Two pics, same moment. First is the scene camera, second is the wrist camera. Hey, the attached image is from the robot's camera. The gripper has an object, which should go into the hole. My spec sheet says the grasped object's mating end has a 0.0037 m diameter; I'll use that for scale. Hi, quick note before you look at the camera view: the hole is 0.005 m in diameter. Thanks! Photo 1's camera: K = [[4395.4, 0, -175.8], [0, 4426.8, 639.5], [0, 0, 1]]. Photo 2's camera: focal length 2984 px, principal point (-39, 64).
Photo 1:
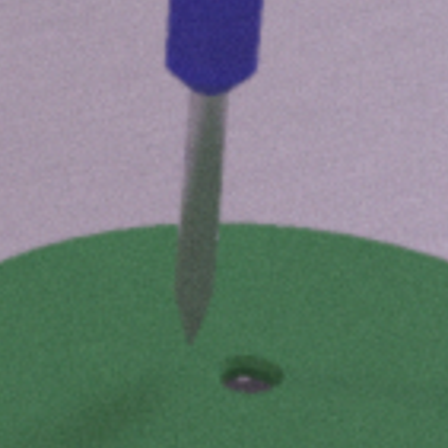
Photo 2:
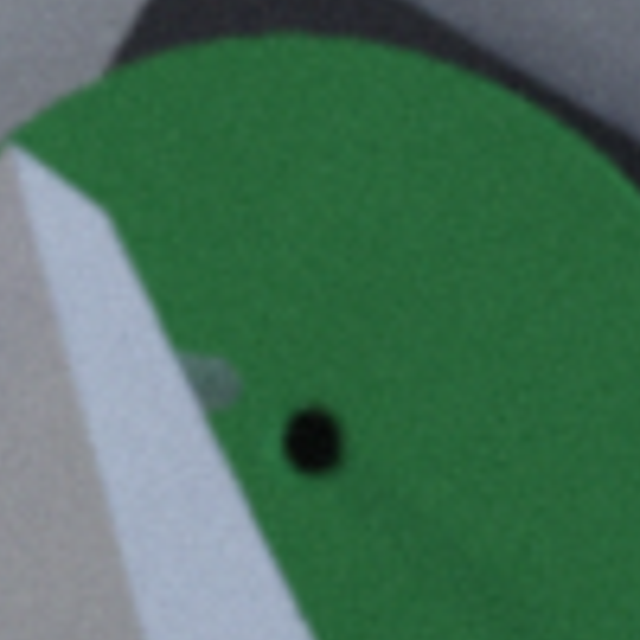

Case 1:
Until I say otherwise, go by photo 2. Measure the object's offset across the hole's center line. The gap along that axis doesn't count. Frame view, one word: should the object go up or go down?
down
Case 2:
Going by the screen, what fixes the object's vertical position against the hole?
Bring it lower
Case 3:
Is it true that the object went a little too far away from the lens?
Yes
